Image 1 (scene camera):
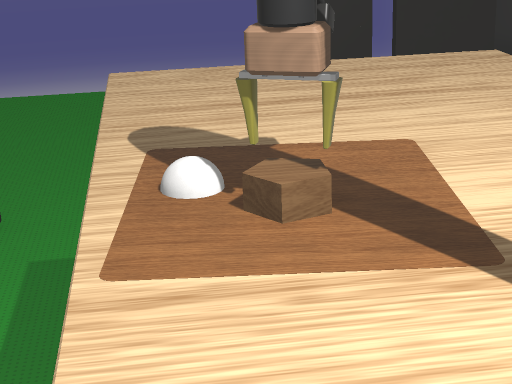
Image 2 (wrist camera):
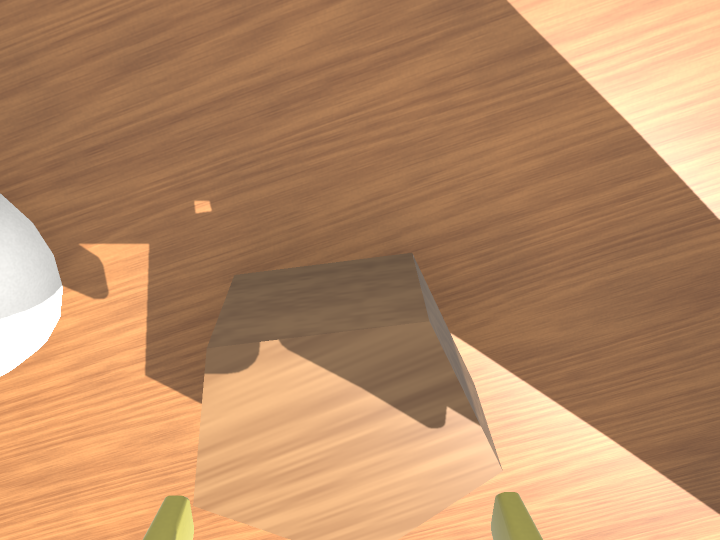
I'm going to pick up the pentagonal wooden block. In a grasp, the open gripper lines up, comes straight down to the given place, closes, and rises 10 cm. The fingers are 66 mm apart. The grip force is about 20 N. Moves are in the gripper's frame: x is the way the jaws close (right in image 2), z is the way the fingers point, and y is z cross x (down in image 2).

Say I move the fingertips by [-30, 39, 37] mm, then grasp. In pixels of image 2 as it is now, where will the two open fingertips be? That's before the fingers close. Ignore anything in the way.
[136, 505] and [352, 503]

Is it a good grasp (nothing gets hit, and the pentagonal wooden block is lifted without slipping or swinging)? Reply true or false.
false
